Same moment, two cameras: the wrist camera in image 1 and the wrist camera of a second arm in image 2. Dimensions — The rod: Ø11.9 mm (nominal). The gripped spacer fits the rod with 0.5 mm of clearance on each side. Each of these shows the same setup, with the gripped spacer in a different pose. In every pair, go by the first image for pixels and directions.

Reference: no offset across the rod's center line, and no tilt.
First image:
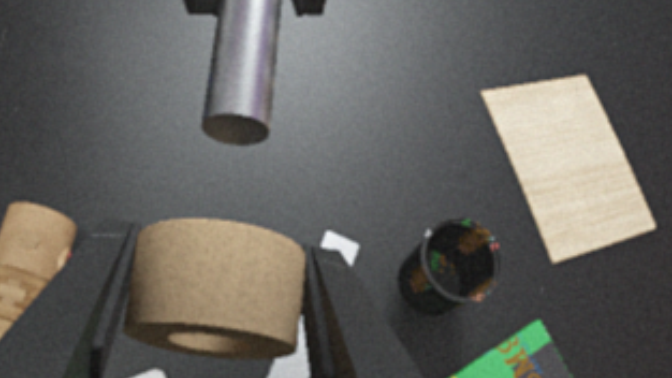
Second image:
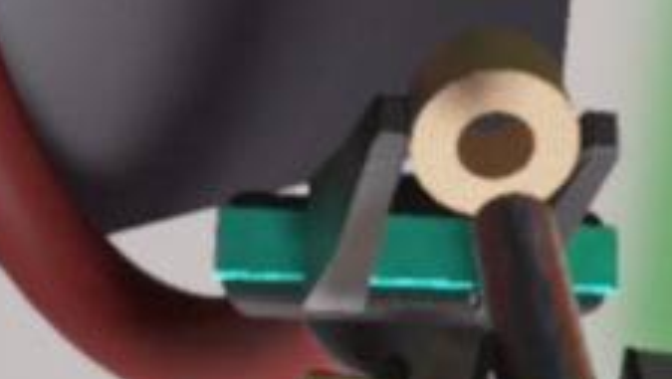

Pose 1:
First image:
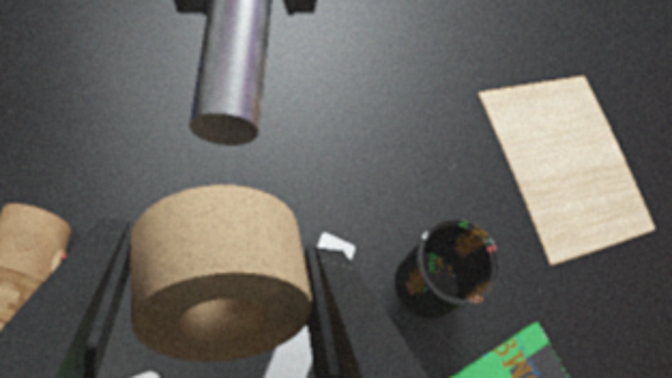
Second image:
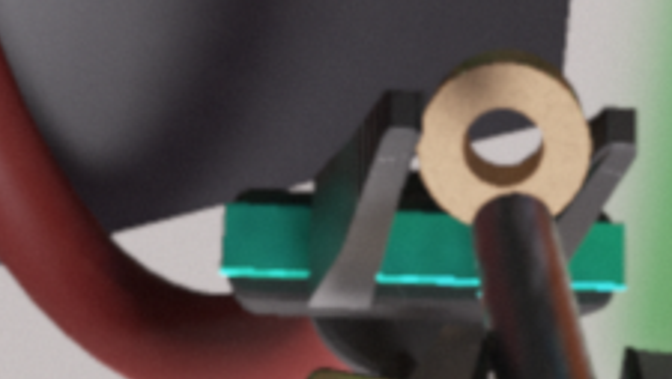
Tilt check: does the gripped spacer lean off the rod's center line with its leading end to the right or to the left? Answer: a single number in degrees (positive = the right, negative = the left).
-10.5
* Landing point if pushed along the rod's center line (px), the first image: (227, 134)
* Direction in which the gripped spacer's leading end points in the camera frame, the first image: [-0.10, -0.71, 0.70]

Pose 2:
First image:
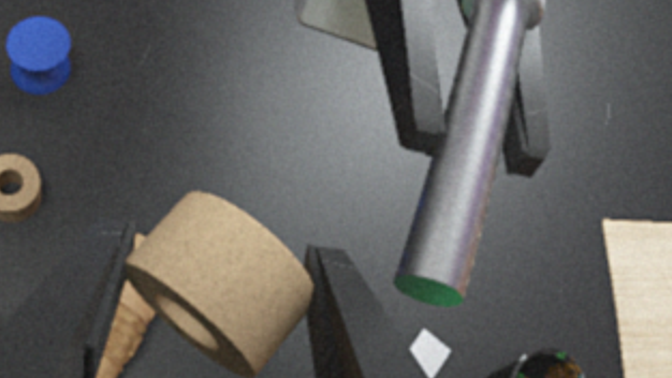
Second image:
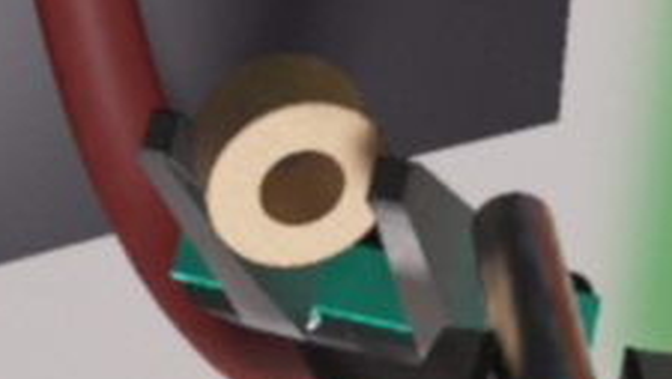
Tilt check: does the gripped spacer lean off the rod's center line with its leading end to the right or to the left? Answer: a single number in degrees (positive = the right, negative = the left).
16.9
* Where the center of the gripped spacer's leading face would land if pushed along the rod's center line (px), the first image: (258, 228)
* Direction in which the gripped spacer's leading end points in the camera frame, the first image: [0.63, -0.66, 0.41]
